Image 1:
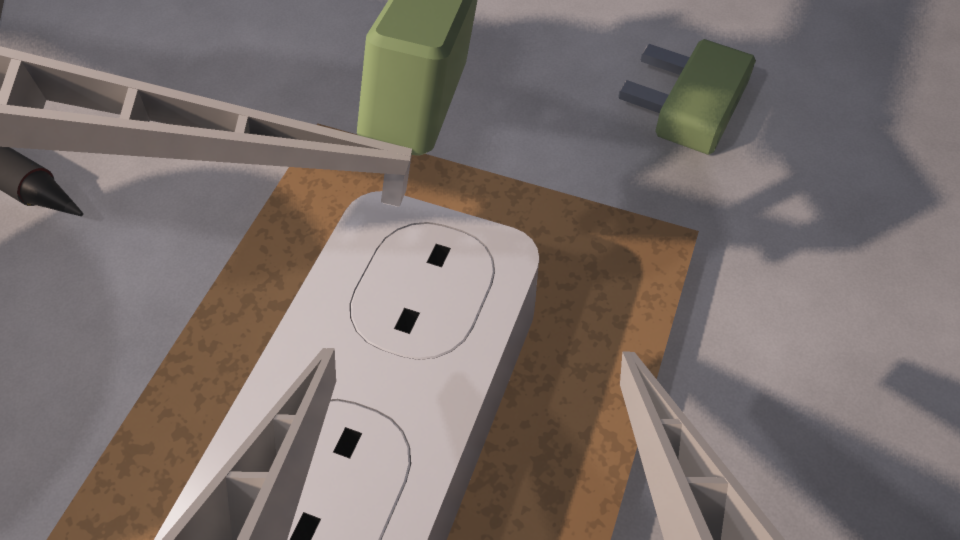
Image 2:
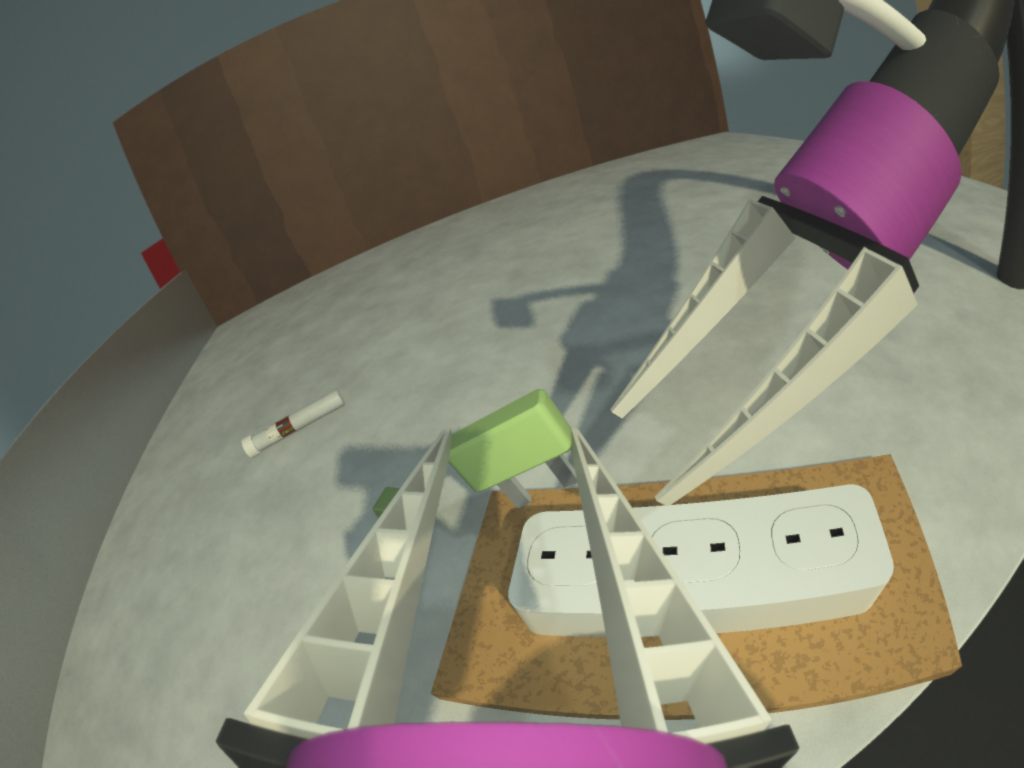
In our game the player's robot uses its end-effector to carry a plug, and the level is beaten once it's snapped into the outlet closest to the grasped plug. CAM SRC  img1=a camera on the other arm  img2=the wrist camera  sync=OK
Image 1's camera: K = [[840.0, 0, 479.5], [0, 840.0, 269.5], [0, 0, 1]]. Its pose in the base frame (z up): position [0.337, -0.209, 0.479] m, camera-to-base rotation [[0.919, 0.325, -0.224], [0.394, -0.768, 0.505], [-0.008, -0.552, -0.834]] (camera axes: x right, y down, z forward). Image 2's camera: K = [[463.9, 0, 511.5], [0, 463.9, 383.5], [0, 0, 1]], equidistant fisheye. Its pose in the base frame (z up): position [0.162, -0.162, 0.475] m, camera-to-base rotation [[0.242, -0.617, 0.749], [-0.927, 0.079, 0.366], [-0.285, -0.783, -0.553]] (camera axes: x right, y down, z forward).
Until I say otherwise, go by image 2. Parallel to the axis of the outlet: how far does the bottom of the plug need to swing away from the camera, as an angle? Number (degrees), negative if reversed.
12
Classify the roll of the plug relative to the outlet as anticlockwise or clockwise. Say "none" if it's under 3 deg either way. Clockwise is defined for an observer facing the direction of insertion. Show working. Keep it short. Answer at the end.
Across its bottom, its midline runs from (518,505) to (579,479)
Matched to the outlet, that would run from (519,501) to (578,483)
So it's rolled about 10° anticlockwise
=> anticlockwise
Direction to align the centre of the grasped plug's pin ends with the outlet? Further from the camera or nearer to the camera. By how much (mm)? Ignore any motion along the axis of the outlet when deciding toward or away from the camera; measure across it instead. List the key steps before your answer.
Image 2: bottom at (548,492), outlet at (570,554)
Image 1: bottom at (404,170), outlet at (423,287)
Let g be the gap along the axis, d the offset away from image 2's camera, and s the offset to the right in image 2
s ≈ 0.2 mm
In image 2 it looks 26.3 mm out along the axis: 0.56 g + 0.83 d = 26.3
In image 1 it looks -0.9 mm across the axis (right is positive): 1.0 d - 0.08 s = -0.9
Solving: g = 48.3 mm, d = -0.9 mm
=> 0.9 mm further
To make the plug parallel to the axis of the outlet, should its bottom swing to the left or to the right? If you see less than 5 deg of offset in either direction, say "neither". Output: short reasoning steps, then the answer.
Bottom at (548,492)
30 mm back along its center line: (505,440)
If it were straight, that would be at (528,439)
The difference has a component of 21.8 px to the left
At about 2.77 px/mm, that's 21.8 / 2.77 = 7.9 mm
Its top leans asin(7.9 / 30) = 15° that way, so its bottom points to the right
=> left
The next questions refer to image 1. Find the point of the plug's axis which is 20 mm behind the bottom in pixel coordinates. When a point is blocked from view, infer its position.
(416,89)
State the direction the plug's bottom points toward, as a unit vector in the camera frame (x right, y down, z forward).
[-0.18, 0.75, 0.64]
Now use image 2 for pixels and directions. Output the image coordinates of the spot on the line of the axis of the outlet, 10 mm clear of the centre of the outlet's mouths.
(566,543)
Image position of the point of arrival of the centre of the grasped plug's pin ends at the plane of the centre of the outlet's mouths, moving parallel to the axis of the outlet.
(571,556)
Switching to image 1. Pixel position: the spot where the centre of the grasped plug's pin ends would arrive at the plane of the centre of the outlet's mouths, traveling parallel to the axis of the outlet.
(419,288)
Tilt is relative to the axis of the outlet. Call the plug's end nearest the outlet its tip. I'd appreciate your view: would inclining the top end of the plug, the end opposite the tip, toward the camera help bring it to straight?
Yes
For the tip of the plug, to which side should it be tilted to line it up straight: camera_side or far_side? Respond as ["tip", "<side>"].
["tip", "far_side"]
